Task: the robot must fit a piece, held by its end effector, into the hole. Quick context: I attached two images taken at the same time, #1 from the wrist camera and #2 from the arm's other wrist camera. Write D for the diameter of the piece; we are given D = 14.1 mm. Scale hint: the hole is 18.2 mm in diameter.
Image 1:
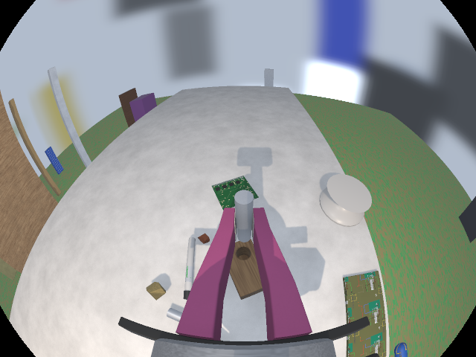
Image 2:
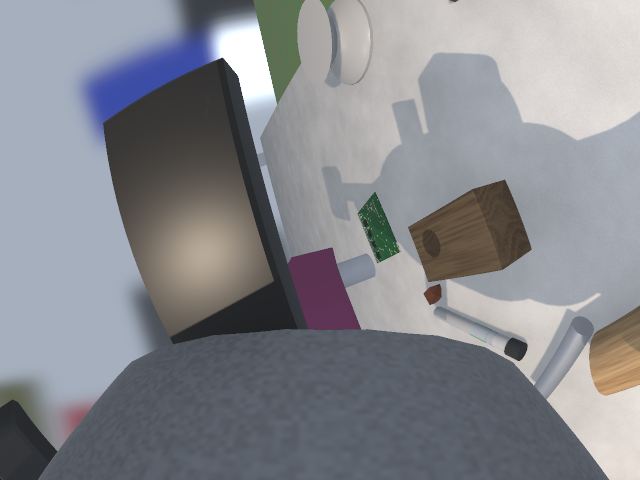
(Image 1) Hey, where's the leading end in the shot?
[244, 236]

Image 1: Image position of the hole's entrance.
[243, 252]

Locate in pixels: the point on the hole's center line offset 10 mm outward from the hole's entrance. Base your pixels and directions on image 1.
[243, 249]

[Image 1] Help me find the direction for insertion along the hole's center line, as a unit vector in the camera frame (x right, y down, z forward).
[0.03, 0.74, 0.67]

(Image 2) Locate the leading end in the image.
[369, 265]

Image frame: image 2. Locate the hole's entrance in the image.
[429, 243]

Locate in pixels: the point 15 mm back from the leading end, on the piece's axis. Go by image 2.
[345, 274]

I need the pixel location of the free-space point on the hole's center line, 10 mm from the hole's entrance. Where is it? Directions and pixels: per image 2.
[417, 248]

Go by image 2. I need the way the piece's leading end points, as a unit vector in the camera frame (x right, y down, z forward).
[0.93, -0.30, 0.23]

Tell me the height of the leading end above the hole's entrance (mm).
44 mm

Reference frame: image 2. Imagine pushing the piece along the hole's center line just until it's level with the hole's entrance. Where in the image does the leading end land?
[428, 242]

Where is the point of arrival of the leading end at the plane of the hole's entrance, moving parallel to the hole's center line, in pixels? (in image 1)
[244, 252]
